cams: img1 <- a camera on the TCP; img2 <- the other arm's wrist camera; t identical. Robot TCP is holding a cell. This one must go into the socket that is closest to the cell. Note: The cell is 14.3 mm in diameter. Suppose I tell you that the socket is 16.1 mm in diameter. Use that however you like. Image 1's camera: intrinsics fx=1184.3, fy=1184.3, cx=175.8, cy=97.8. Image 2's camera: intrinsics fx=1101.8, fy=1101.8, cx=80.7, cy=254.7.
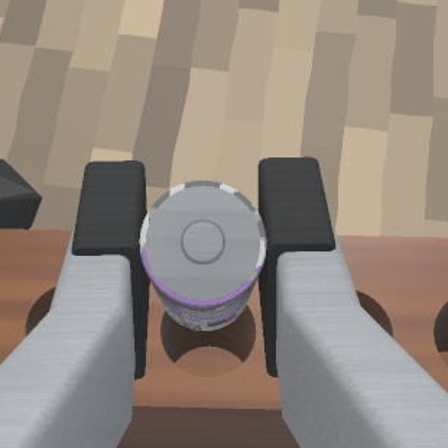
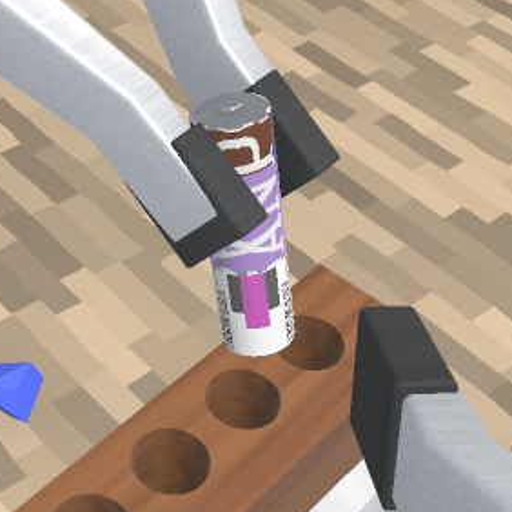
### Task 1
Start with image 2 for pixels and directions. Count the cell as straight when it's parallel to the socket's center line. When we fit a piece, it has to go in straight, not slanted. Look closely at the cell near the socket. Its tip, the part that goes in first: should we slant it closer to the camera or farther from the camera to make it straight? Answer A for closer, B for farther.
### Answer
B
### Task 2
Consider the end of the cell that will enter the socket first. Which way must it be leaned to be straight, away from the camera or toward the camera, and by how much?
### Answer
Away from the camera, 8°
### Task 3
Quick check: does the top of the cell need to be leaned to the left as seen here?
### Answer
No.
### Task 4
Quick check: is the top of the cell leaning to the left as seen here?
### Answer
Yes.
